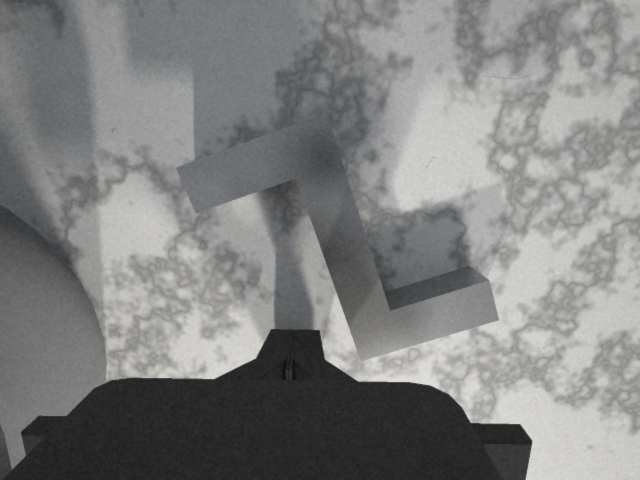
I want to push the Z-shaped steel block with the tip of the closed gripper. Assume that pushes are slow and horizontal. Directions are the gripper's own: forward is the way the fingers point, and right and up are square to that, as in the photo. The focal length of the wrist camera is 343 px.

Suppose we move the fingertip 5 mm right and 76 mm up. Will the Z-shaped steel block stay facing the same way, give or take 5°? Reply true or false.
false
